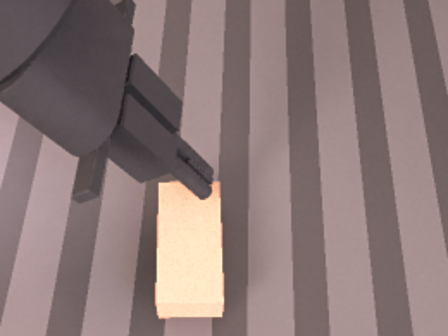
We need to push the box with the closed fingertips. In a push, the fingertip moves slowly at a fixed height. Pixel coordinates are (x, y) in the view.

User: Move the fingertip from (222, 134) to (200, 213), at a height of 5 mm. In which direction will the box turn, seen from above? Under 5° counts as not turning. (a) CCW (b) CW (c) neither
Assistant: c
